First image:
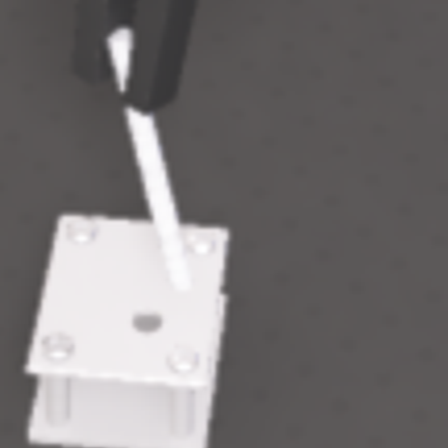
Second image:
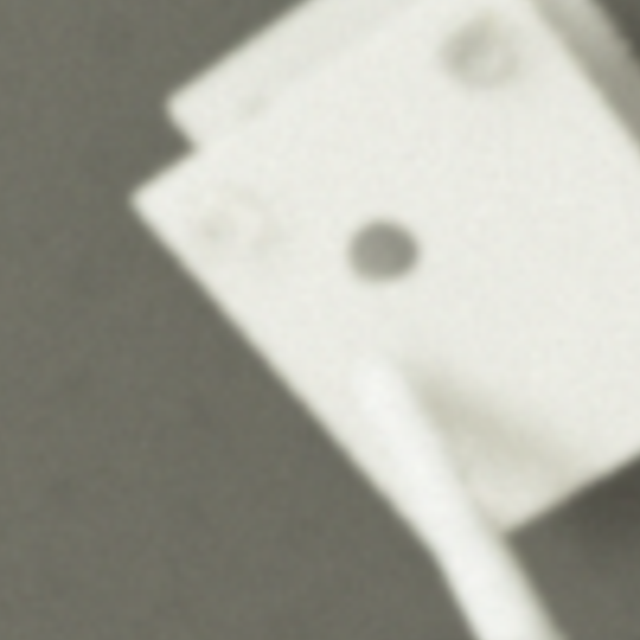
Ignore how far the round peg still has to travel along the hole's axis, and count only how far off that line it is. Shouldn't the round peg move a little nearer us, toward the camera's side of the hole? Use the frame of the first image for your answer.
Yes
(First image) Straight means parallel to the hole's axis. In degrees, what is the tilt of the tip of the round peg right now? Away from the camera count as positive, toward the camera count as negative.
-12°
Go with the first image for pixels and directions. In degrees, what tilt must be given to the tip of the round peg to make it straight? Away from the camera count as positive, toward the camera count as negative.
+12°
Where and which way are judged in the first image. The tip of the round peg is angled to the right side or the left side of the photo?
It is angled to the right side.
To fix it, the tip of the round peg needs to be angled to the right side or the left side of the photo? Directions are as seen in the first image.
It needs to be angled to the left side.
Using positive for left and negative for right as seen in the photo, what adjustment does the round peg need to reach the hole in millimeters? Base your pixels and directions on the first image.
+7 mm
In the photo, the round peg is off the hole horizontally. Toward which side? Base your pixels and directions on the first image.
The right side
